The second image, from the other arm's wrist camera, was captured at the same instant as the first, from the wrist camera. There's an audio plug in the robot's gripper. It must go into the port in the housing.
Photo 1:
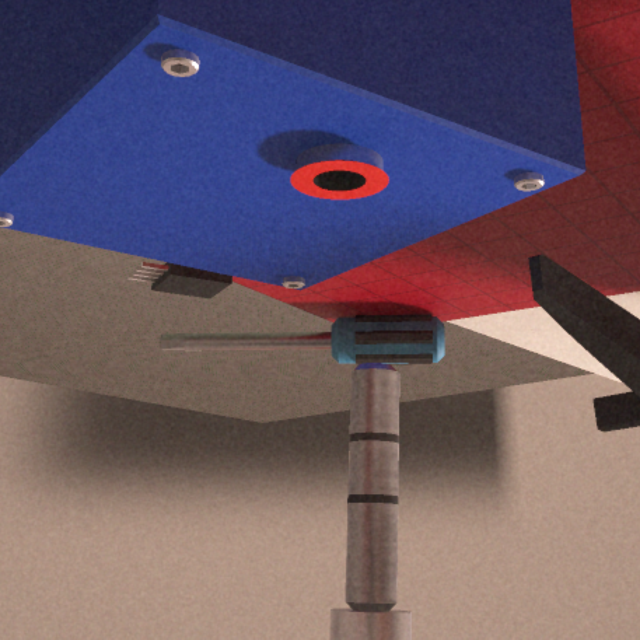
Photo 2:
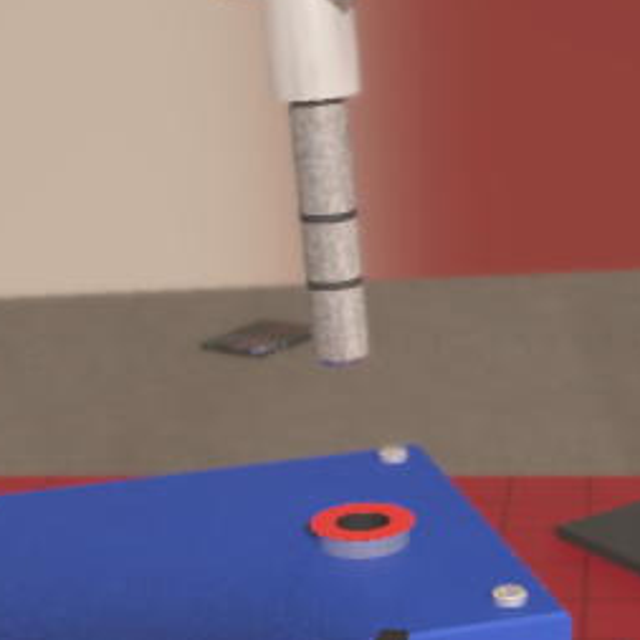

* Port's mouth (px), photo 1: (339, 180)
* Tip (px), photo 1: (375, 365)
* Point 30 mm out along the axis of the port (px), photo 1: (339, 408)
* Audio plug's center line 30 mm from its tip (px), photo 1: (370, 610)
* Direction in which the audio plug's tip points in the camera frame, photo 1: [0.03, -0.95, 0.31]
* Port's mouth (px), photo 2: (362, 521)
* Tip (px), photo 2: (342, 361)
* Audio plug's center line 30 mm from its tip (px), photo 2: (316, 93)
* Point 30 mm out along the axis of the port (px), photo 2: (350, 284)
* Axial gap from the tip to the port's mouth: 23.1 mm
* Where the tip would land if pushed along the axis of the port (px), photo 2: (352, 548)
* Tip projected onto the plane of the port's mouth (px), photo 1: (373, 202)

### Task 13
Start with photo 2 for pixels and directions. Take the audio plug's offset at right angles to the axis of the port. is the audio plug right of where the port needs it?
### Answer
no

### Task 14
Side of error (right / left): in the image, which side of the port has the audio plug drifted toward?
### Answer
Left

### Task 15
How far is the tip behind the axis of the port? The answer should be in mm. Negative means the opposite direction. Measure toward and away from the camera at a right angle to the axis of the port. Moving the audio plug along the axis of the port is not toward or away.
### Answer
-8.8

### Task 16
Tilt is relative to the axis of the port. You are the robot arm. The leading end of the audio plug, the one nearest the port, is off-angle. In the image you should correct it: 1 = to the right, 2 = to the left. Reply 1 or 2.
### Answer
2

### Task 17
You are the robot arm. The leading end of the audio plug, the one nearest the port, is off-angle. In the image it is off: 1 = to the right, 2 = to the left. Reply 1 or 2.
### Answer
1
